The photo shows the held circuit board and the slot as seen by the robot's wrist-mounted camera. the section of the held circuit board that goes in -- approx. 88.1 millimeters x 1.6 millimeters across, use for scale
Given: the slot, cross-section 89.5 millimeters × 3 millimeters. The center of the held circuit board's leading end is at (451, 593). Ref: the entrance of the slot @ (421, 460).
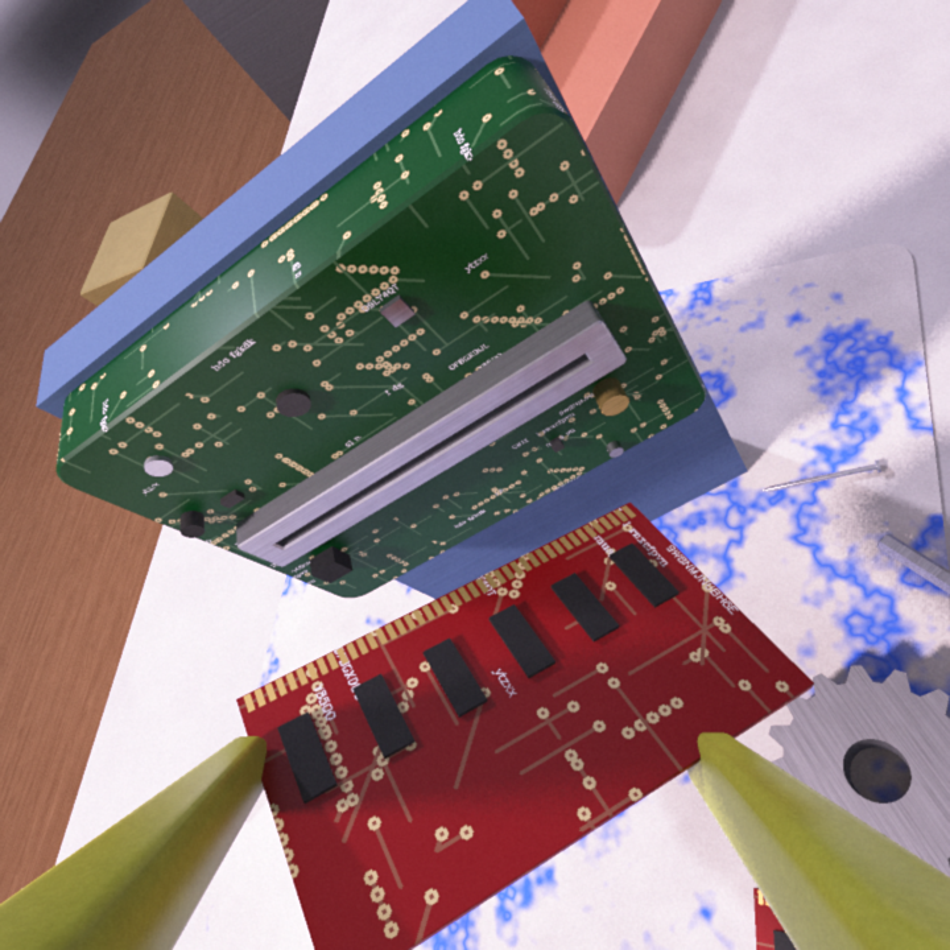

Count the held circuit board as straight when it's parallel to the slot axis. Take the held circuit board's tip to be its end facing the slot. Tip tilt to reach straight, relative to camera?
9° toward the camera.

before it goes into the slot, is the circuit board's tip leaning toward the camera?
no

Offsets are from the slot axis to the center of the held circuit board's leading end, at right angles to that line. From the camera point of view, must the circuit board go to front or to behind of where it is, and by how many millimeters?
To behind, 3 mm

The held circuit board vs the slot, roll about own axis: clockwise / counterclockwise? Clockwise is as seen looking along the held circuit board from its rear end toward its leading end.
Clockwise

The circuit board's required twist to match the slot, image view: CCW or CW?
CCW

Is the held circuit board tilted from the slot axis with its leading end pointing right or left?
Left

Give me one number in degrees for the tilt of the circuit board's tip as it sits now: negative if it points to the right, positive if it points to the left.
+15°
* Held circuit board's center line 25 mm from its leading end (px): (515, 692)
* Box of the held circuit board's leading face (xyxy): [246, 505, 622, 697]
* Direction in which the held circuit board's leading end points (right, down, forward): [-0.48, -0.59, 0.65]
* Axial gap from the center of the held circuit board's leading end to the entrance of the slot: 3.7 cm
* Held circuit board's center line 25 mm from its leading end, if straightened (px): (483, 715)
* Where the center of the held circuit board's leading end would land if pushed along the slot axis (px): (414, 453)
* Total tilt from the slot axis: 17°
